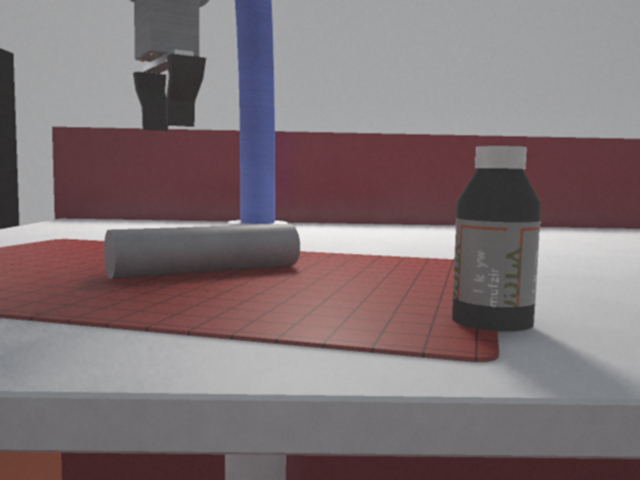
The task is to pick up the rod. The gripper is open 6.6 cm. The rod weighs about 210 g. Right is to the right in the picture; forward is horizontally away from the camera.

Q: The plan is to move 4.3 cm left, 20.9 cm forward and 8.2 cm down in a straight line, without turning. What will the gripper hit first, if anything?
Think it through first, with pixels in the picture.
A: Path of the gripper's tip: (167, 128) to (174, 207)
Height above the table: 12.9 cm to 4.7 cm
Nothing is in the way.
Answer: Nothing
